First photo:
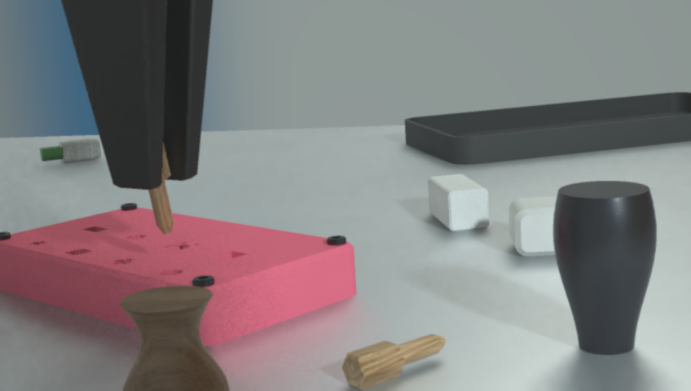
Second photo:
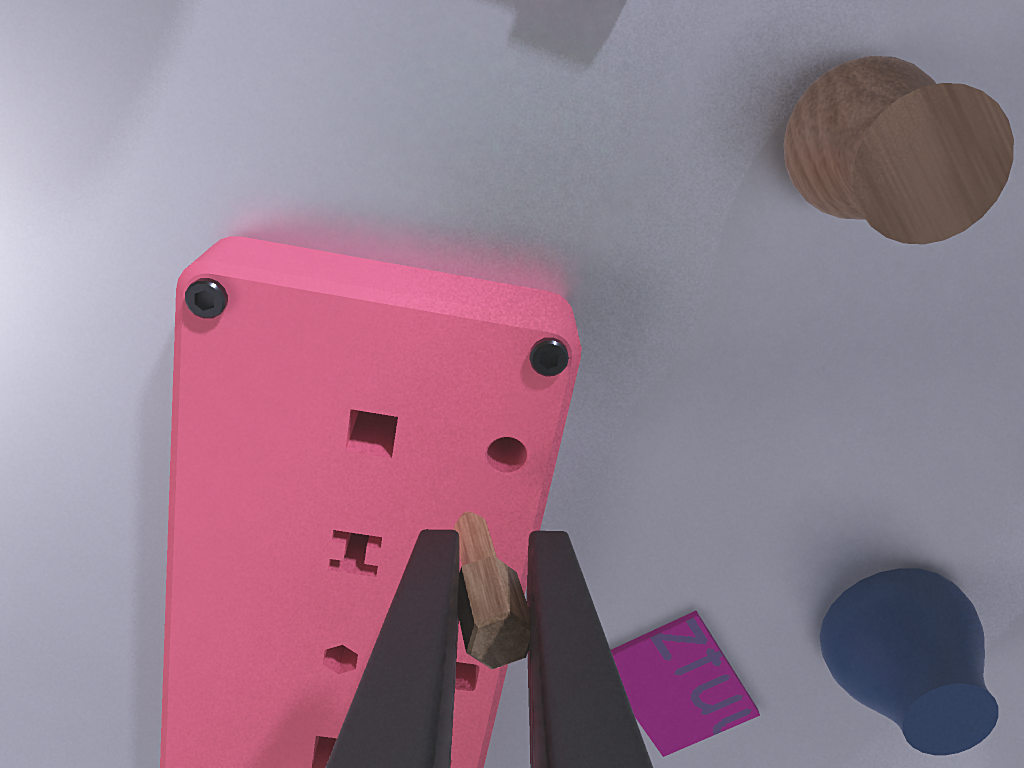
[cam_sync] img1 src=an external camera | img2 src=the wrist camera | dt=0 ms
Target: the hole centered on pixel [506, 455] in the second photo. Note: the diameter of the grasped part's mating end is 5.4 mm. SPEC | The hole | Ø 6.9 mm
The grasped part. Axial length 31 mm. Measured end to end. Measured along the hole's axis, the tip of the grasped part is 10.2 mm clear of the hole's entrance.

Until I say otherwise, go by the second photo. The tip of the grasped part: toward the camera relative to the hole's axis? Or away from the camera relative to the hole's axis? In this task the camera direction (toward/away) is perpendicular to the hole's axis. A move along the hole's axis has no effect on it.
Away

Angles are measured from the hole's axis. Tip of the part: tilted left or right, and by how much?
Left by 10°

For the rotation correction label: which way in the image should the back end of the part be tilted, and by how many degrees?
Left, 10°

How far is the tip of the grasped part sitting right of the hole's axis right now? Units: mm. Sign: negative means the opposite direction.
-6.2

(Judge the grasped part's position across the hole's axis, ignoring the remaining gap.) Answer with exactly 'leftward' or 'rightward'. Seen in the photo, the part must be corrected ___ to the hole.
rightward
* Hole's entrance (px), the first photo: (170, 272)
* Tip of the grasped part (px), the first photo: (167, 232)
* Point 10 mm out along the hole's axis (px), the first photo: (167, 239)
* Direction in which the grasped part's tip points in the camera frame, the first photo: [0.16, 0.93, 0.34]
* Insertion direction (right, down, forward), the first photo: [0.06, 0.98, 0.19]
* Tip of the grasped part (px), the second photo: (467, 517)
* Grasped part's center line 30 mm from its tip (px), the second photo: (500, 639)
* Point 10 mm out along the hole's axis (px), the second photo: (507, 485)
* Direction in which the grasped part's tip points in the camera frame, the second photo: [-0.19, -0.40, 0.90]
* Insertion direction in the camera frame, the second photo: [-0.01, -0.41, 0.91]
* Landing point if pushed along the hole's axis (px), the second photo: (469, 485)
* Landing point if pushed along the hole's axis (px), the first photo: (170, 265)

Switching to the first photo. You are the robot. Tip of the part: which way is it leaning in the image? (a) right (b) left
a

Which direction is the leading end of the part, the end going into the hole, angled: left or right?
right
